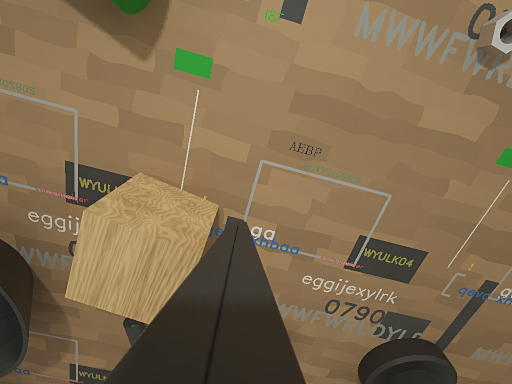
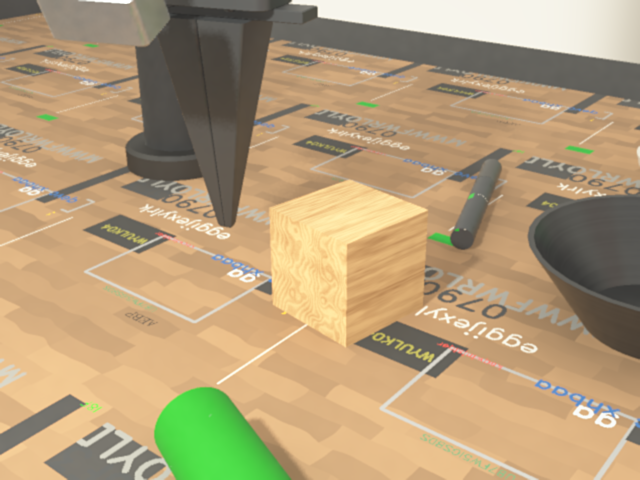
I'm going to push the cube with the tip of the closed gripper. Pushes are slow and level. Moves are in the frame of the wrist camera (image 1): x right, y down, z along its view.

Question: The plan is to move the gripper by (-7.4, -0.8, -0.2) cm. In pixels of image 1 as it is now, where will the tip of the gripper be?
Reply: (101, 209)

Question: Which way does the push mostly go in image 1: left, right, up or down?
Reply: left

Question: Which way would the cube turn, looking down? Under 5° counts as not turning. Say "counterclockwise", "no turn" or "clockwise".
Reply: counterclockwise

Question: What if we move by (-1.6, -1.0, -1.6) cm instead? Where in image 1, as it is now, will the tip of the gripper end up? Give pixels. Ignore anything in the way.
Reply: (204, 208)

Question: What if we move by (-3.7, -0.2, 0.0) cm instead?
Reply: (171, 220)

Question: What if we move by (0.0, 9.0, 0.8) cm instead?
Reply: (239, 375)
